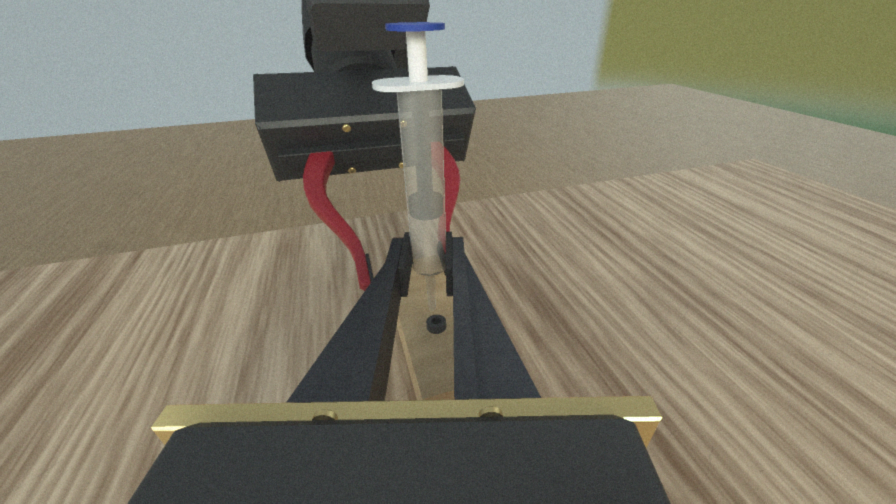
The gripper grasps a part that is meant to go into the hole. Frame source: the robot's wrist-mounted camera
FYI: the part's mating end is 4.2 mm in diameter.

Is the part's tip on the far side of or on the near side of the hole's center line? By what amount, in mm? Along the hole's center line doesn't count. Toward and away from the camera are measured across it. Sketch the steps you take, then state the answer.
Bottom at (432, 308), hole at (436, 320)
Gap along the axis ≈ 10.6 mm
Pushed straight in, it lands at (433, 325)
Its miss has a component of 4.5 px to the near side
Scale that way ≈ 1.52 px/mm
Offset = 4.5 / 1.52 = 3.0 mm
=> near side, 3.0 mm
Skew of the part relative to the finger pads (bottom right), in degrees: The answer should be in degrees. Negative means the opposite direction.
0
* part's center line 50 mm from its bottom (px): (426, 208)
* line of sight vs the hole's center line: 46 degrees
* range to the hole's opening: 18.0 cm
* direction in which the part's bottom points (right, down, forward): [0.01, 0.83, 0.56]
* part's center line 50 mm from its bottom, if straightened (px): (425, 208)
